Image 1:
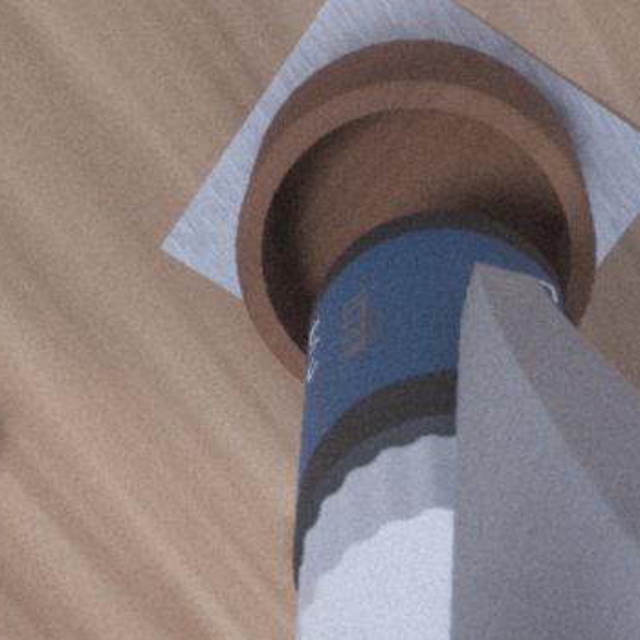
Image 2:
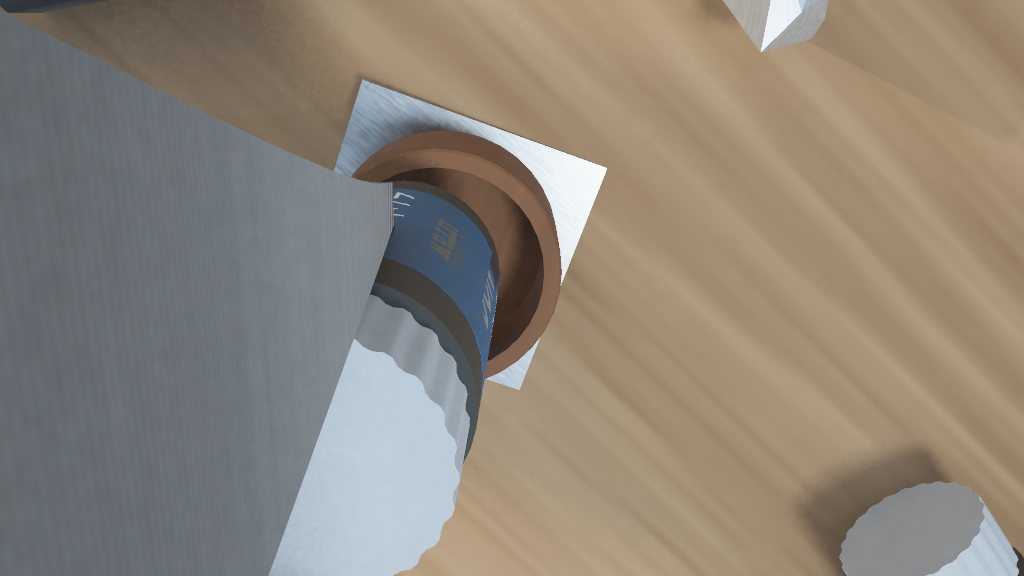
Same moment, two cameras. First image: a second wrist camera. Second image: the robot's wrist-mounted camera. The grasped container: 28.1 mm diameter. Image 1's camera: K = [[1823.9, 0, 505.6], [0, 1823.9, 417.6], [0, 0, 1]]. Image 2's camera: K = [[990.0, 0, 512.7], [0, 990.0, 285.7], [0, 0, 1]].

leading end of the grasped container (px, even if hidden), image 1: (440, 326)
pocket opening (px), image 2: (437, 273)
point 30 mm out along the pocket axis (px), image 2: (421, 338)
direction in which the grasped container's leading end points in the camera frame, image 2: [0.03, -0.30, 0.95]
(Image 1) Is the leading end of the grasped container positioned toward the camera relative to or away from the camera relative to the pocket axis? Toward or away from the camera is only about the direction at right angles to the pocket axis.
away
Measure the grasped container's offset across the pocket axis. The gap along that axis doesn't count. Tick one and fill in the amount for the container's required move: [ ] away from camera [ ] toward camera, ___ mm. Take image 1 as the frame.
Toward camera, 4 mm
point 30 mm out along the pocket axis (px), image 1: (413, 365)
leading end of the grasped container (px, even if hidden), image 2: (408, 268)
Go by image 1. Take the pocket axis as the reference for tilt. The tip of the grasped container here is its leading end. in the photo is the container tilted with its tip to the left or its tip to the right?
left
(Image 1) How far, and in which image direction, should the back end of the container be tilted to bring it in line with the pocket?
2° to the left
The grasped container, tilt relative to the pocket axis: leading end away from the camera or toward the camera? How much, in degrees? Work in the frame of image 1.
toward, 1°
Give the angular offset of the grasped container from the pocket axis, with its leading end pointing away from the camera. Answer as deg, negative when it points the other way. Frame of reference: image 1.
-1
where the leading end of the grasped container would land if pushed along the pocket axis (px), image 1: (439, 295)
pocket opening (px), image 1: (416, 259)
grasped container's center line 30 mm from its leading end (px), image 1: (450, 451)
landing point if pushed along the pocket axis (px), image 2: (414, 252)
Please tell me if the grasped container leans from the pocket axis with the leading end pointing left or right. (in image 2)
right
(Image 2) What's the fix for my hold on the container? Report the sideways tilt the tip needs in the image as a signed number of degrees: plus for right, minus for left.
-2°
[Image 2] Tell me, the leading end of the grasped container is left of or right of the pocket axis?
left
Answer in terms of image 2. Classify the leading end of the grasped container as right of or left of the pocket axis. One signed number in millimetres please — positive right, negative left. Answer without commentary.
-4
